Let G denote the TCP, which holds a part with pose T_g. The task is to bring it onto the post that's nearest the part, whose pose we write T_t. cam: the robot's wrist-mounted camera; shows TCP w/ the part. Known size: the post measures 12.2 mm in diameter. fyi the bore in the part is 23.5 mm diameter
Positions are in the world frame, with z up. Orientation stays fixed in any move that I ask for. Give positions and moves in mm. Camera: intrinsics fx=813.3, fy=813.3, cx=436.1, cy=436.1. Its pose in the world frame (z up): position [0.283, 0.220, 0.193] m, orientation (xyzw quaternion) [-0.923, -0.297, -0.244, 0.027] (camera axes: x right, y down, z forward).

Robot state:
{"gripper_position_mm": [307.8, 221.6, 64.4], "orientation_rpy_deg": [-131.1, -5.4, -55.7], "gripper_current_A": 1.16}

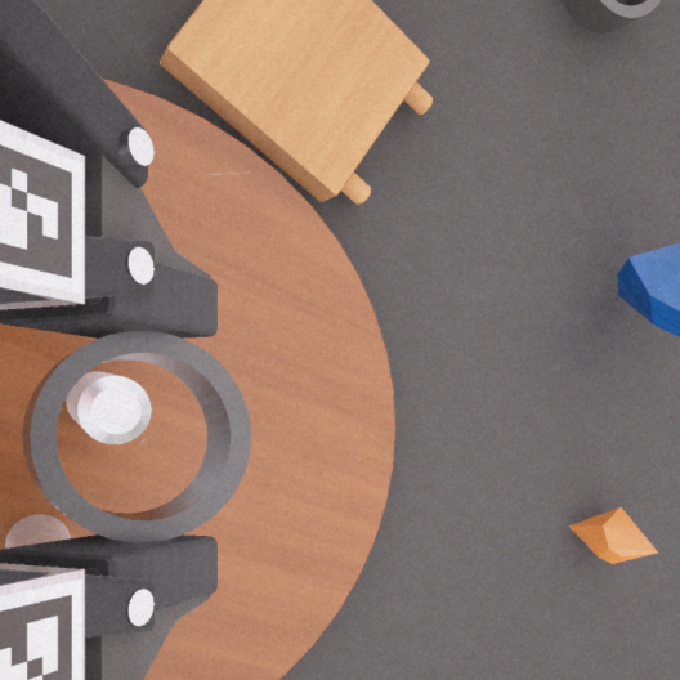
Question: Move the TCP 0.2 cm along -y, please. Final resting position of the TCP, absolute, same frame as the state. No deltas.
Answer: [307.8, 219.6, 64.4]
